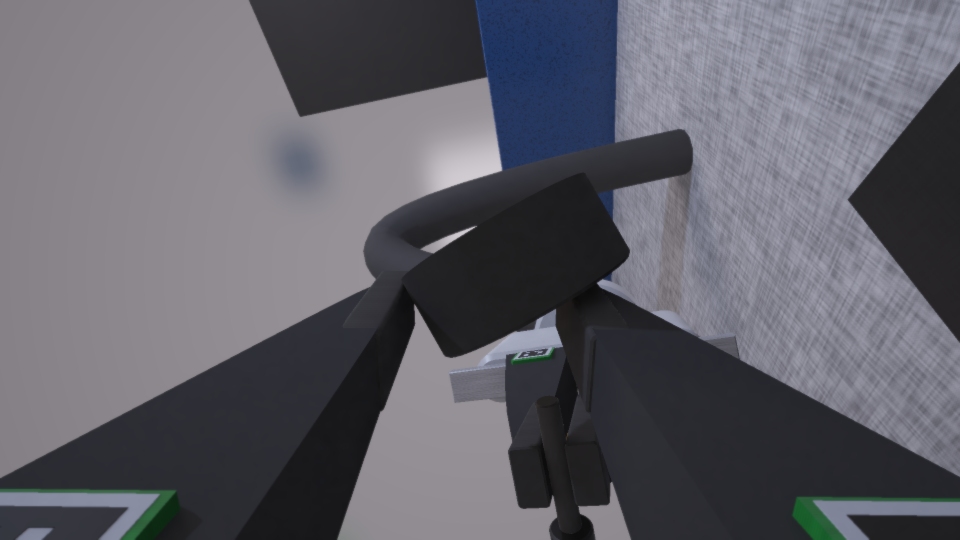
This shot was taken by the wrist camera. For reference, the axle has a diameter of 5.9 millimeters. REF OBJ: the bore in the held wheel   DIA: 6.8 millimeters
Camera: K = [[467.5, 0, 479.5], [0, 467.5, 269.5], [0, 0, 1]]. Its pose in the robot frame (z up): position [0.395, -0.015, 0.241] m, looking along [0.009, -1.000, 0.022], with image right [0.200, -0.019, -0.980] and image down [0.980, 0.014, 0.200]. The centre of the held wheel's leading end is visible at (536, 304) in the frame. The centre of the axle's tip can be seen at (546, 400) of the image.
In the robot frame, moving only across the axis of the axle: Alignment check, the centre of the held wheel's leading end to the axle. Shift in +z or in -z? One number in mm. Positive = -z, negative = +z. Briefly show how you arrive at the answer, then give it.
Move right ≈ -1.9 mm, along [0.01, 0.07, -1.00]
Move away from the camera ≈ -2.2 mm, along [-0.16, -0.98, -0.08]
z: -1.9 × -1.0 + -2.2 × -0.08 = 2.1 mm
=> -2.1
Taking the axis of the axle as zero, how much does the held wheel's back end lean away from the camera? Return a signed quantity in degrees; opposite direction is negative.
9
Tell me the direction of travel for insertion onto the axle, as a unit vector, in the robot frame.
[0.99, -0.16, 0.00]
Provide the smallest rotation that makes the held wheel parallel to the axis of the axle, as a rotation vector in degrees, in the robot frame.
[-3, -18, -10]
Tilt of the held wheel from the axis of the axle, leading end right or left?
right
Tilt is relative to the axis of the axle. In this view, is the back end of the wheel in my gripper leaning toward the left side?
Yes
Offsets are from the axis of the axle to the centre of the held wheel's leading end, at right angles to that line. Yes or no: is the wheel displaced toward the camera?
No
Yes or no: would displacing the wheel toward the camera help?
Yes
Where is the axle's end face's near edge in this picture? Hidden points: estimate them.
(547, 406)
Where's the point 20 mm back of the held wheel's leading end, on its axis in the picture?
(494, 233)
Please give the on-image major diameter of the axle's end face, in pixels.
24 px
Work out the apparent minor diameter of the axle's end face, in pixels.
11 px
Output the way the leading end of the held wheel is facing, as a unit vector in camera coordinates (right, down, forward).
[0.50, 0.87, -0.02]
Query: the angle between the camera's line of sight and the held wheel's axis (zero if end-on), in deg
84°
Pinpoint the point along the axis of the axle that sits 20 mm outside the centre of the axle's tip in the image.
(531, 324)
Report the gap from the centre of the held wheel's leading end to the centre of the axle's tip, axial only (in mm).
23.9 mm
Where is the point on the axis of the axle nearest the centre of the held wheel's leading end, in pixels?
(528, 308)
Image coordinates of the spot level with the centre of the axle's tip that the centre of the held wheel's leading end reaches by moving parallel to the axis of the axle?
(553, 395)
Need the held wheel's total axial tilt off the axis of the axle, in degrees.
21°
